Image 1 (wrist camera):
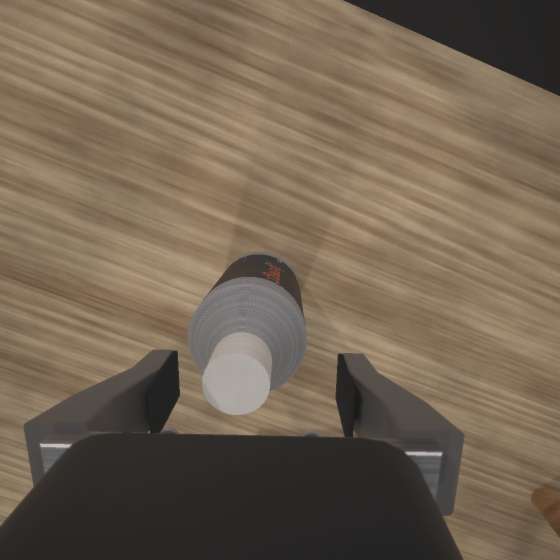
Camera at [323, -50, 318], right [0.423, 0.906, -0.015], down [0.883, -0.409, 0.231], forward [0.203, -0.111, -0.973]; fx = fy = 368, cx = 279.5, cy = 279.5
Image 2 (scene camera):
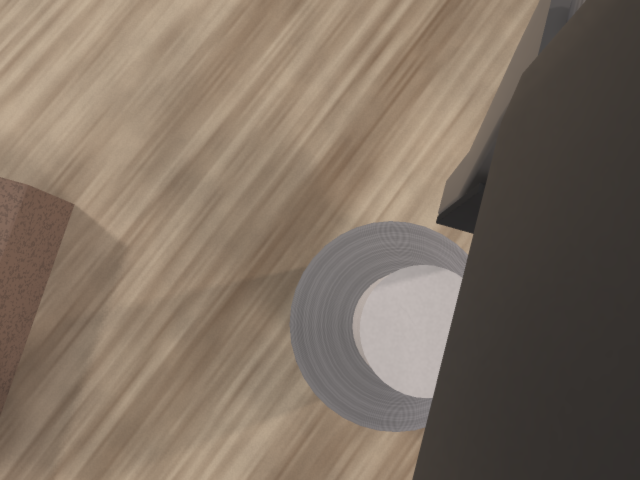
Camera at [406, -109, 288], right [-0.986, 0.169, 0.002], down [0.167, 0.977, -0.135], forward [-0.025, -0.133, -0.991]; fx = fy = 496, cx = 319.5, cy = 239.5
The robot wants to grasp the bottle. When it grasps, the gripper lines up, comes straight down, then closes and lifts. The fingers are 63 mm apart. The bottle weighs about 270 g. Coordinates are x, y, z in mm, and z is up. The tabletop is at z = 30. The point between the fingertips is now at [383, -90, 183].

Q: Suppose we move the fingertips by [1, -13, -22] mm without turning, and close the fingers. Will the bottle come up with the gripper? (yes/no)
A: yes

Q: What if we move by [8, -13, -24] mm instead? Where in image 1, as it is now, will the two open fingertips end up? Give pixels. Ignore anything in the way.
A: [177, 372] and [311, 375]

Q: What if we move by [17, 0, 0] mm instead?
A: [198, 406] and [352, 409]

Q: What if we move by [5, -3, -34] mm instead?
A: [197, 350] and [325, 353]

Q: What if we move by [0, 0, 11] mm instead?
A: [170, 387] and [340, 390]

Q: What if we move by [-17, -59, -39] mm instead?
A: [84, 353] and [206, 355]

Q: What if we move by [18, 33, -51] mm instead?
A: [276, 331] and [394, 333]

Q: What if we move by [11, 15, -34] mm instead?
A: [236, 347] and [364, 349]
